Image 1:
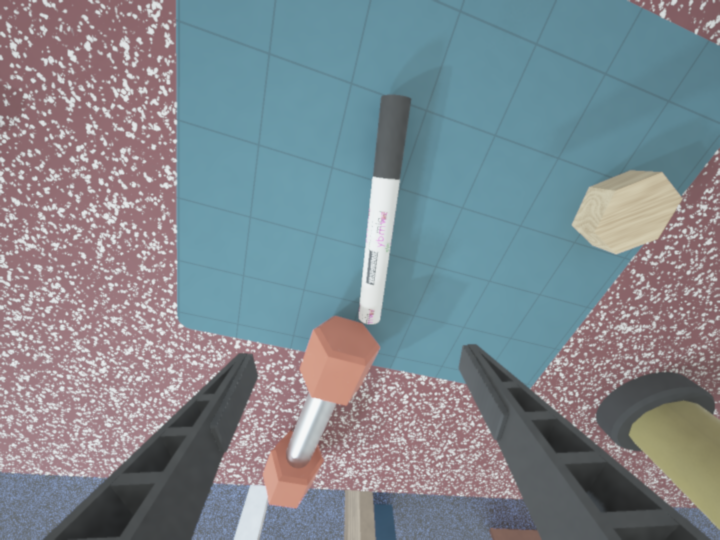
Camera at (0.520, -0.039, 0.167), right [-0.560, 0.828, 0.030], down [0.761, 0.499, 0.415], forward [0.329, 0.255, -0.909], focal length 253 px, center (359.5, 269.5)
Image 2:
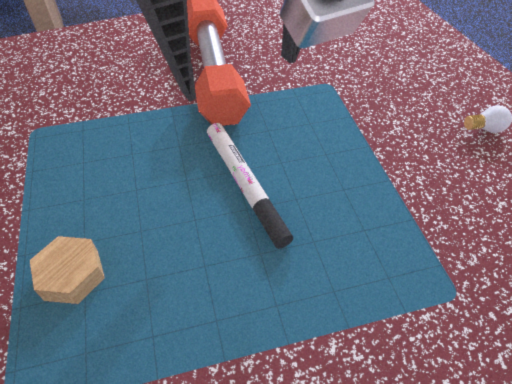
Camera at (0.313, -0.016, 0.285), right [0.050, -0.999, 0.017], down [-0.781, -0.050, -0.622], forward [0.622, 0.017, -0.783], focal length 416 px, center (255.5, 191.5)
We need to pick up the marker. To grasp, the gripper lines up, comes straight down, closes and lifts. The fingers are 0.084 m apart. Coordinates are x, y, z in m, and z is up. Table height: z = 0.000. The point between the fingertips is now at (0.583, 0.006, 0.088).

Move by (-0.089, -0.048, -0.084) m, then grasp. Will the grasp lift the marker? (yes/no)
yes

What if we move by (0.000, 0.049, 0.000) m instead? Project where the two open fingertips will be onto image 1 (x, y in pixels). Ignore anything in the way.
(355, 407) and (536, 400)

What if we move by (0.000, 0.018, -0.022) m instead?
(303, 345) and (468, 339)

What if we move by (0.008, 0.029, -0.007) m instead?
(310, 389) and (486, 382)

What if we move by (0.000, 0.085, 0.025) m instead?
(430, 495) and (633, 485)

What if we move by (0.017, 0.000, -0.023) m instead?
(257, 352) and (419, 345)

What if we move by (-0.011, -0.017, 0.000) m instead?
(227, 327) and (448, 319)

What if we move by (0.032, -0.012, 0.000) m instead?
(199, 400) and (390, 392)
